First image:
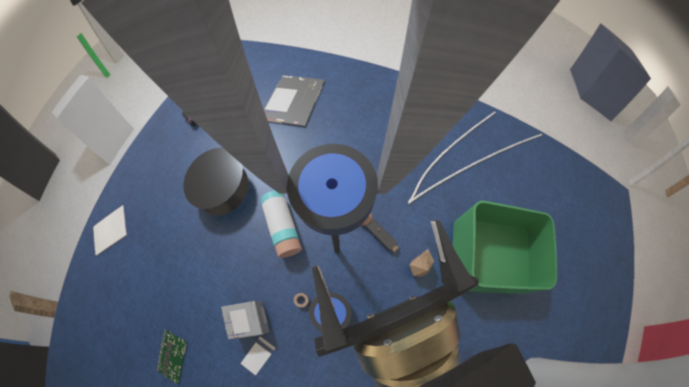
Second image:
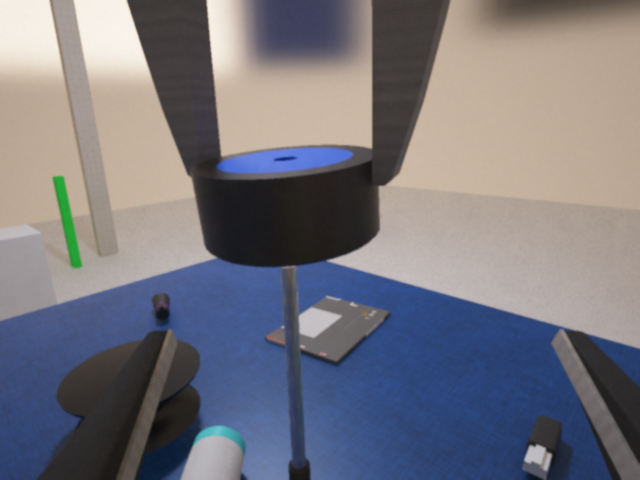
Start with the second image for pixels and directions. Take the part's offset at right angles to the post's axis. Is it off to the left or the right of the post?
right
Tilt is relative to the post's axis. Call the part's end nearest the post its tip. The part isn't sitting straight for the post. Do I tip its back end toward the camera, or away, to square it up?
Away
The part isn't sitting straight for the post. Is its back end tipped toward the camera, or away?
Toward
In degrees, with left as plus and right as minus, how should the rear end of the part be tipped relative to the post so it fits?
-3°
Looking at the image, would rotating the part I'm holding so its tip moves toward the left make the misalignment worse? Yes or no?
No
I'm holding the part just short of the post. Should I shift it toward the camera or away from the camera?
I should shift it away from the camera.
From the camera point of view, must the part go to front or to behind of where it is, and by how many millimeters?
To behind, 2.7 mm
